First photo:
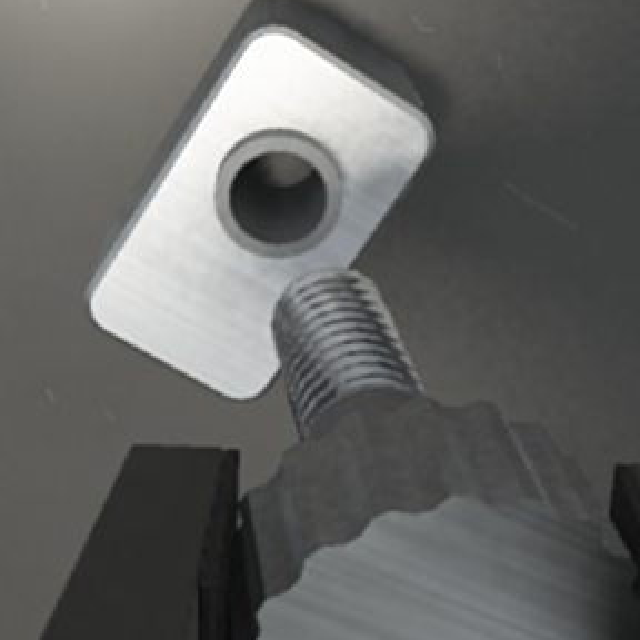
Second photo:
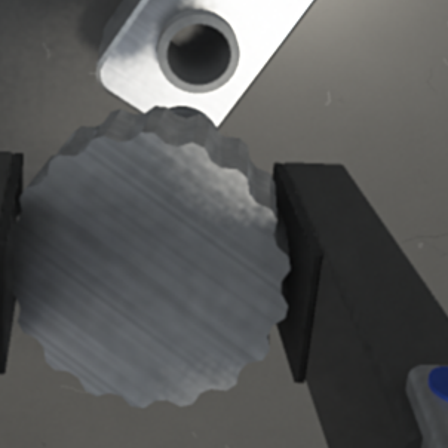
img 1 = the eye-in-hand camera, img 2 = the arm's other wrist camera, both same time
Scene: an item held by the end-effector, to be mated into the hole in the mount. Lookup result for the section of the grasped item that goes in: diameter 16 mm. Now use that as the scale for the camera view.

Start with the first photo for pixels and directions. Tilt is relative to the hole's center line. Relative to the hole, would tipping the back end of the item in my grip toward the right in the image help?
No
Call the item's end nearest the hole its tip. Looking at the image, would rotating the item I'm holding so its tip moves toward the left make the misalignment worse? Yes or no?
Yes
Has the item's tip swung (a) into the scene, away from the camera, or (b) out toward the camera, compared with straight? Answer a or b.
b
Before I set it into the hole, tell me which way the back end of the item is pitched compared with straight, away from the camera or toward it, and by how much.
Away from the camera by 7°
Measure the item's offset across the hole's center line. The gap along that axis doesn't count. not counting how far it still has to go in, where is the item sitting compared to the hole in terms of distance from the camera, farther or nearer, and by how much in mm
nearer, 1.2 mm
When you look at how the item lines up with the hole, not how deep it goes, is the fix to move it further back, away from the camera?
Yes
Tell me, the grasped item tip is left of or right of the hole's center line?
right
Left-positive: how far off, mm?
-6.7 mm
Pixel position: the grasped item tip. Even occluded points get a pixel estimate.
(328, 317)
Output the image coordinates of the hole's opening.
(278, 198)
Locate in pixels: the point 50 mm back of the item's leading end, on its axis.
(414, 570)
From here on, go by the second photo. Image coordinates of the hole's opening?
(198, 54)
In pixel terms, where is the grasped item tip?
(182, 141)
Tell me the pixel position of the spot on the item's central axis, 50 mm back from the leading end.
(154, 235)
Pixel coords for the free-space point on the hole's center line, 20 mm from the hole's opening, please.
(204, 79)
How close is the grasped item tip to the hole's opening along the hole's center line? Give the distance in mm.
55.4 mm
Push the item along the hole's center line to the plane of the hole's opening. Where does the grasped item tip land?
(173, 59)
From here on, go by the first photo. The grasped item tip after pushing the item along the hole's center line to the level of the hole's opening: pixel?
(316, 190)
